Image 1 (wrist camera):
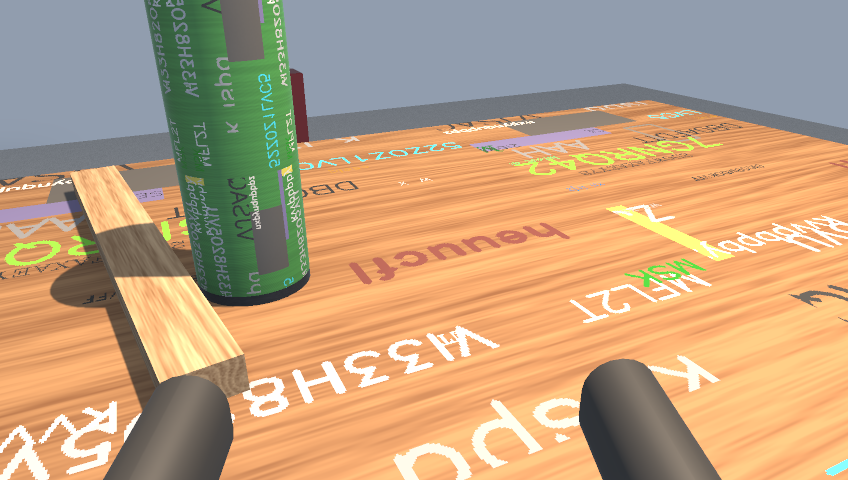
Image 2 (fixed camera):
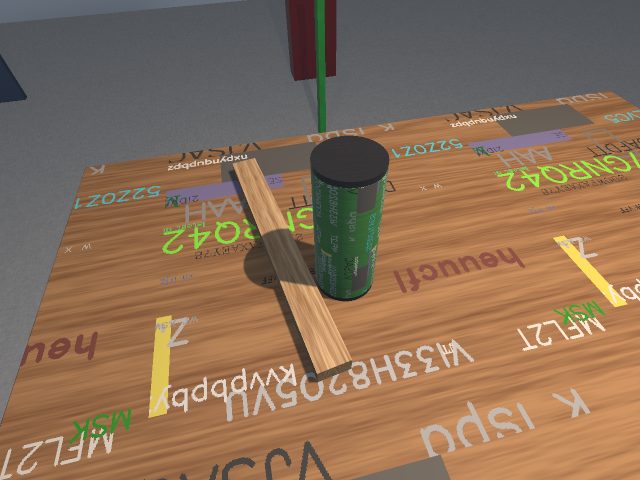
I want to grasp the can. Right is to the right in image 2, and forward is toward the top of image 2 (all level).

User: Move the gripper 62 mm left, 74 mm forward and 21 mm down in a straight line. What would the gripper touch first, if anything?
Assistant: Nothing
